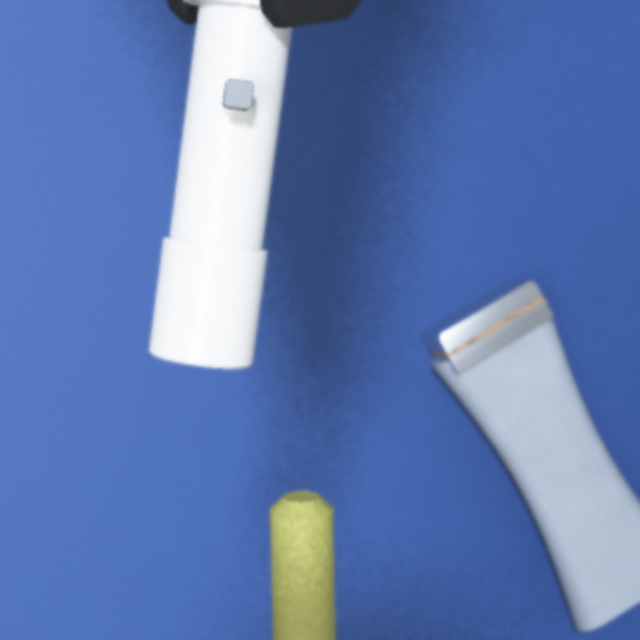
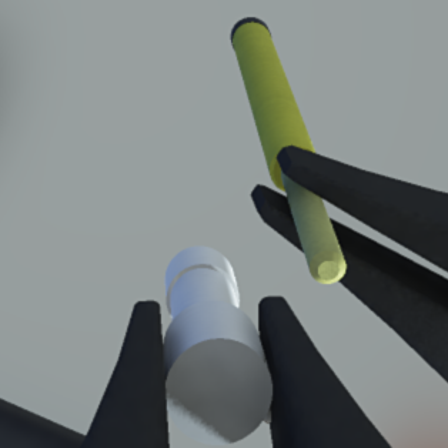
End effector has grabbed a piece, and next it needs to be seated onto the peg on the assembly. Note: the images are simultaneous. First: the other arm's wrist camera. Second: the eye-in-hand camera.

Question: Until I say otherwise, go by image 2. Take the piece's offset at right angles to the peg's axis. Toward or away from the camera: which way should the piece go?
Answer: Away from the camera

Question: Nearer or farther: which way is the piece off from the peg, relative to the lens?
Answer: Nearer

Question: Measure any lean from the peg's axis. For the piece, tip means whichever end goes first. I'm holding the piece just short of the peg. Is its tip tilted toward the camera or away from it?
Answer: Away from the camera.

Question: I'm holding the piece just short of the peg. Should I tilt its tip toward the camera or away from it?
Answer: Toward the camera.

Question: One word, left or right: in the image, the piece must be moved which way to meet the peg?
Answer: right
